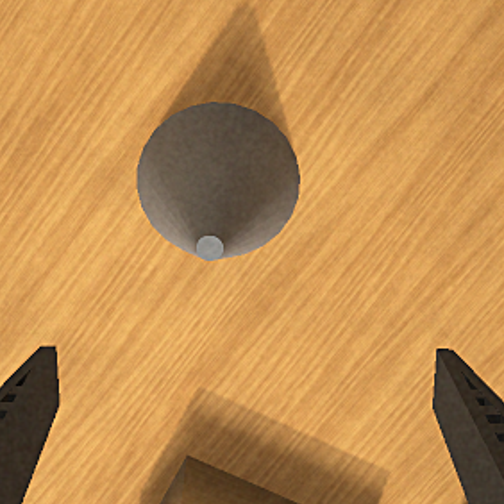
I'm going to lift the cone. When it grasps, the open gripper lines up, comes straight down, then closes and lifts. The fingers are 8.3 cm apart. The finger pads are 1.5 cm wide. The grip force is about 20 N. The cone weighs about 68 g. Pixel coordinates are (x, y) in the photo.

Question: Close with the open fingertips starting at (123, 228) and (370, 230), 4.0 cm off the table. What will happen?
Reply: It's held firmly, and lifts cleanly.
